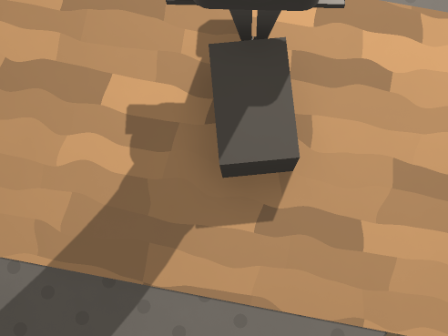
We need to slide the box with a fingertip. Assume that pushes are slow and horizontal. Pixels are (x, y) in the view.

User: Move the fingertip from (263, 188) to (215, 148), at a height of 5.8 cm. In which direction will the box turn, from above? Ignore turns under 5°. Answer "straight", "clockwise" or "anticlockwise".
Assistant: clockwise
